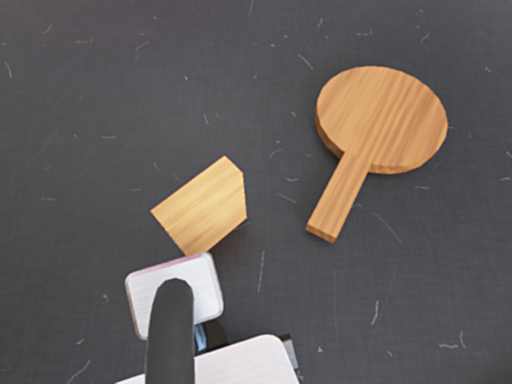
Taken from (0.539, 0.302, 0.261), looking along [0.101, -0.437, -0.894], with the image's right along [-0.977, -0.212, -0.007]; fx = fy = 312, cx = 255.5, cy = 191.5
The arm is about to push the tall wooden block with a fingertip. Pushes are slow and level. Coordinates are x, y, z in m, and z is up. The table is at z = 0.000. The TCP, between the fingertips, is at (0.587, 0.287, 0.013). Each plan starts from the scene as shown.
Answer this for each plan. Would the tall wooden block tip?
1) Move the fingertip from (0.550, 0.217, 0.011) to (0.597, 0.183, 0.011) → No
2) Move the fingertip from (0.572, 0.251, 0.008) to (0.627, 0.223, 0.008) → No
